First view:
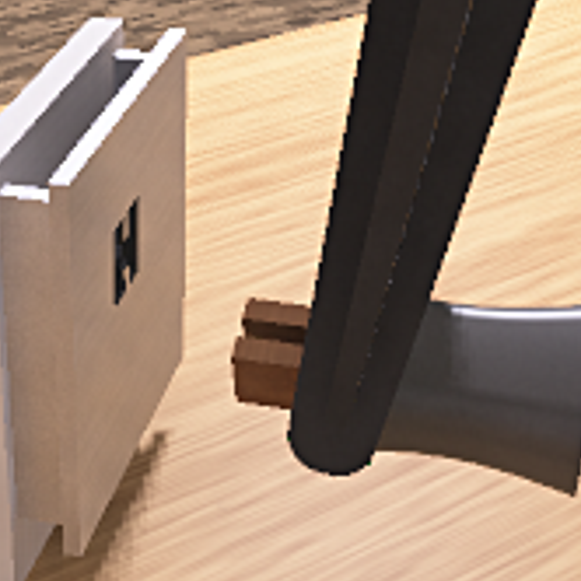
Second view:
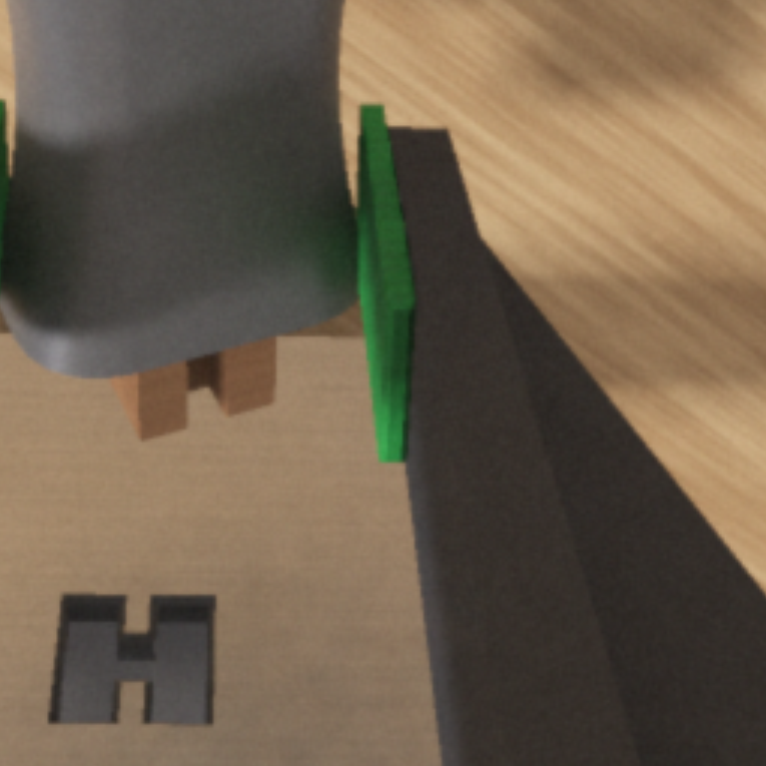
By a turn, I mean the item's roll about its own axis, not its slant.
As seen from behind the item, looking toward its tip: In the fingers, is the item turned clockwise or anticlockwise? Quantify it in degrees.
anticlockwise, 22 degrees
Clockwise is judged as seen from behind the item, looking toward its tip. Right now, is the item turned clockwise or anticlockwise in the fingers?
anticlockwise
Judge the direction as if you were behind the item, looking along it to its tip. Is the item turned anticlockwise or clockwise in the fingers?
anticlockwise
